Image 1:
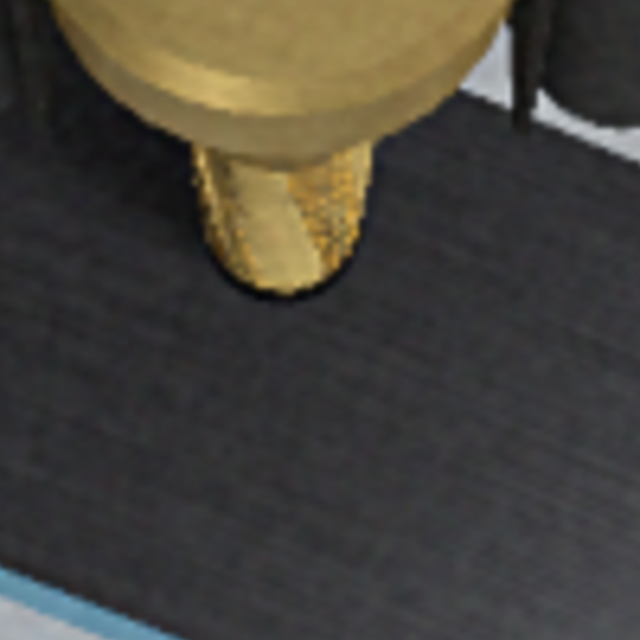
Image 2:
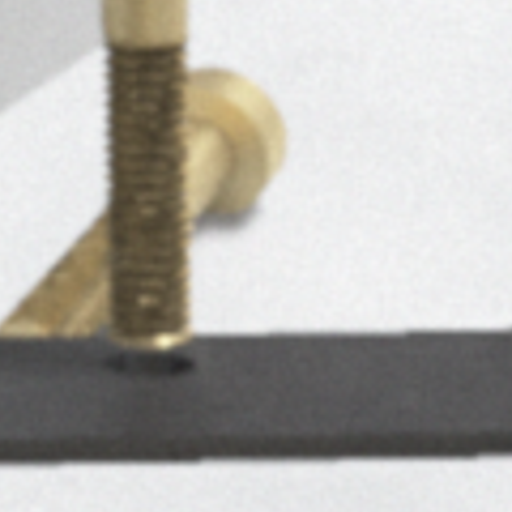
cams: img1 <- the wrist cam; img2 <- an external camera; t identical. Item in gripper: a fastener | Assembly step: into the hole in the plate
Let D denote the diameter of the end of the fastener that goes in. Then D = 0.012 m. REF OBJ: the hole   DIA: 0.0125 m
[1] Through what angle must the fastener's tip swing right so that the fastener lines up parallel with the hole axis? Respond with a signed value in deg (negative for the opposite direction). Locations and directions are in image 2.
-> 0
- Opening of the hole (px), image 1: (281, 225)
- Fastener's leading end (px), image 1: (281, 215)
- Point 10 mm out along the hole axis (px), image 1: (281, 198)
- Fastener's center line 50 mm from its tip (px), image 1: (281, 30)
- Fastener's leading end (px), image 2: (149, 336)
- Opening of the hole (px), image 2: (149, 365)
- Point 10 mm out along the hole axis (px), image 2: (148, 289)
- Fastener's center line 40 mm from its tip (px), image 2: (145, 34)
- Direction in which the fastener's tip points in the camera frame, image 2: [0.01, 1.00, 0.03]
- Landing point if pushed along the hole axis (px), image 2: (149, 365)
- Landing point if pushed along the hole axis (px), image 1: (281, 225)
